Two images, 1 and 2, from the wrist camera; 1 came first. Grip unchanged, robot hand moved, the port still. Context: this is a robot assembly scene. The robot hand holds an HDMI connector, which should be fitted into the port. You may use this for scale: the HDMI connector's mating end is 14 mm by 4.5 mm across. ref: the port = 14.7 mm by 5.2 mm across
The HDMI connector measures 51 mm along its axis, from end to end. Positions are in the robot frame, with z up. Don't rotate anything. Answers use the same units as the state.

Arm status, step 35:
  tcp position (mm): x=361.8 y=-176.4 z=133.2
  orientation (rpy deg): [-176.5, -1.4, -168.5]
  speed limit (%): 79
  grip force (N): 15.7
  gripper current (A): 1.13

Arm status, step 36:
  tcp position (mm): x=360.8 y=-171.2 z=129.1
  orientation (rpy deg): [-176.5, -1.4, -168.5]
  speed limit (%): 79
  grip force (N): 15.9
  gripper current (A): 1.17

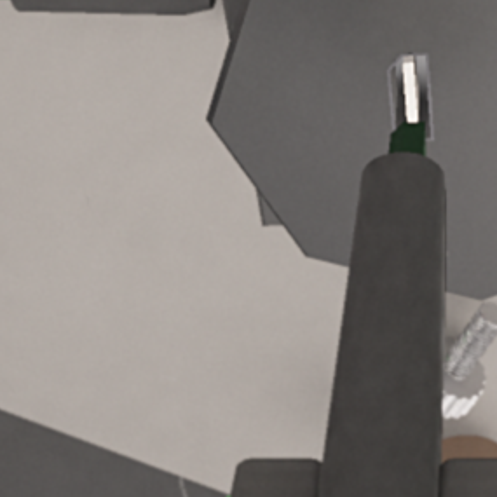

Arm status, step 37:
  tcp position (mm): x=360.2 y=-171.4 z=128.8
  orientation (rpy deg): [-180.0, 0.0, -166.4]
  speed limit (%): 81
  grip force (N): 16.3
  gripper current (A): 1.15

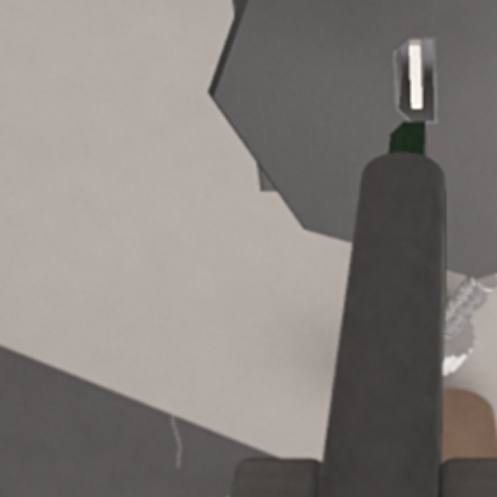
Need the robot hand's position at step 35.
x=361.8 y=-176.4 z=133.2
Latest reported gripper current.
1.15 A
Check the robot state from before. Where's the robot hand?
x=360.2 y=-171.4 z=128.8
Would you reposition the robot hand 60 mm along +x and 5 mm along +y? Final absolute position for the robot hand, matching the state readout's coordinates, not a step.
x=420.2 y=-166.4 z=128.8
